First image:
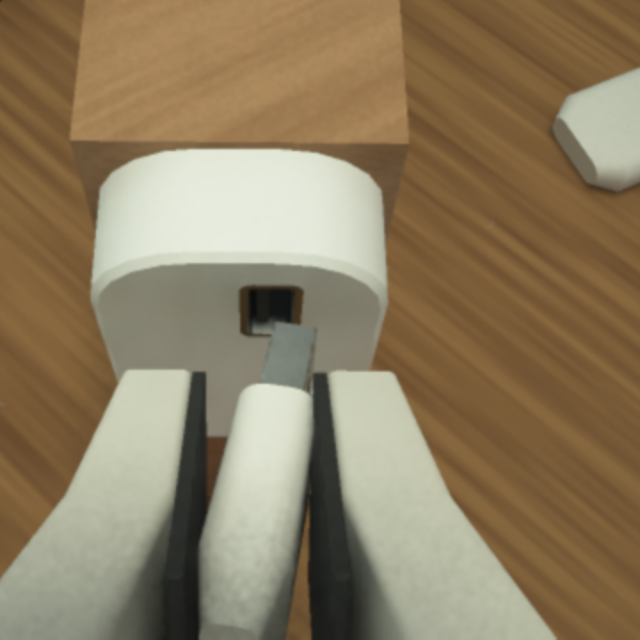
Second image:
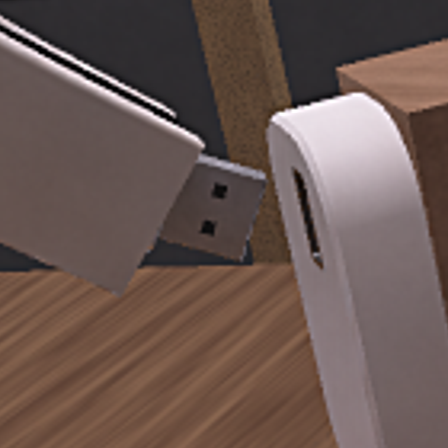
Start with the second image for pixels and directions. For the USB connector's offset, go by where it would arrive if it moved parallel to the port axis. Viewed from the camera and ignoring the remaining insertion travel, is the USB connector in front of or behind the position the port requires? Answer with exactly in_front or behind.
in_front
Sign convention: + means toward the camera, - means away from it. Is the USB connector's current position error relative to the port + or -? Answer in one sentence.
The error is +.
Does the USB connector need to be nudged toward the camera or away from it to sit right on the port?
Away from it
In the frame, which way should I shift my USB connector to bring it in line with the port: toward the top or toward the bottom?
bottom
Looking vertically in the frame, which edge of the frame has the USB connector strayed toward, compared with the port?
The top edge
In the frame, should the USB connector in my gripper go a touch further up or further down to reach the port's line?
down
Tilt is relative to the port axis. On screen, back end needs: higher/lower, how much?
Lower, 31°
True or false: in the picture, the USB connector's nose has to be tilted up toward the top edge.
True
